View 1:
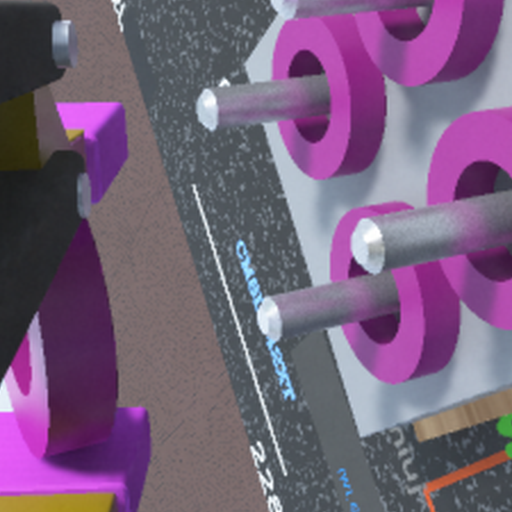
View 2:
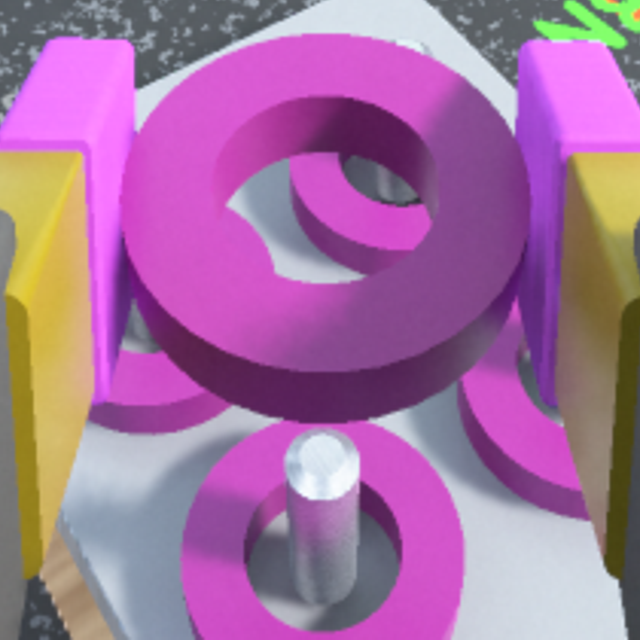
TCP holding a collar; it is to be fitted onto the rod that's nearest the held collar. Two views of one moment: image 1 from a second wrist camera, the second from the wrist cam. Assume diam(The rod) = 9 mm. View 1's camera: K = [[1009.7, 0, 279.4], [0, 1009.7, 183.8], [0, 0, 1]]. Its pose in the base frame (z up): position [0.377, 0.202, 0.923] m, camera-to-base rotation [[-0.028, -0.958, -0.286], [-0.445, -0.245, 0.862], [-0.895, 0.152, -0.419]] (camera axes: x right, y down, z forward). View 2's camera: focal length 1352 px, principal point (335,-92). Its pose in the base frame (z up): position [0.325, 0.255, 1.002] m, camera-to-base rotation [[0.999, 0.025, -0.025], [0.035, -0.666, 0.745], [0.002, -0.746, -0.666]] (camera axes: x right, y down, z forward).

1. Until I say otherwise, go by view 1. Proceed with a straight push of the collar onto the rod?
Yes. It's lined up and straight, so slide it straight on.
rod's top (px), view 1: (359,248)
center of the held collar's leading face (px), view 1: (76,306)
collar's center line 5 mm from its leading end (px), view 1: (40,313)
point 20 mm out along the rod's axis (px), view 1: (244,271)
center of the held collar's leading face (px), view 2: (325,239)
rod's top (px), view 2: (322,455)
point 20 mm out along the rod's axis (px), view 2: (321,368)
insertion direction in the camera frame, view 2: [0.00, 0.75, 0.67]
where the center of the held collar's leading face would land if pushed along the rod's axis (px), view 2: (326,466)
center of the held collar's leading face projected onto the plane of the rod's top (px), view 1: (363,247)

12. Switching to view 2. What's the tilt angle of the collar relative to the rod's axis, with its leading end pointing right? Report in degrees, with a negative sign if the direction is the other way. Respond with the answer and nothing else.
0
